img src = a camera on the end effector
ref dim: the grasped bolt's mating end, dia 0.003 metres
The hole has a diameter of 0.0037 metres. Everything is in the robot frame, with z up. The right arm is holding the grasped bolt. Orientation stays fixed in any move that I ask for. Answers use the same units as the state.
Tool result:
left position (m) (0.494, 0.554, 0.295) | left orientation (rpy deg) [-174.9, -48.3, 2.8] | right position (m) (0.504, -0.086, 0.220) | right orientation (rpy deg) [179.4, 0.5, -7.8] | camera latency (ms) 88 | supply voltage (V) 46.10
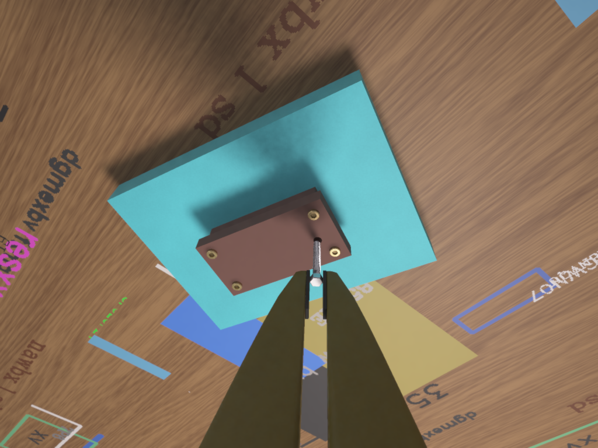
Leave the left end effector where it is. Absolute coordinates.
(0.494, 0.554, 0.295)
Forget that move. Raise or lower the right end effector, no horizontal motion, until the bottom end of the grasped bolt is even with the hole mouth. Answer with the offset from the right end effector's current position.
(0.000, 0.000, -0.002)
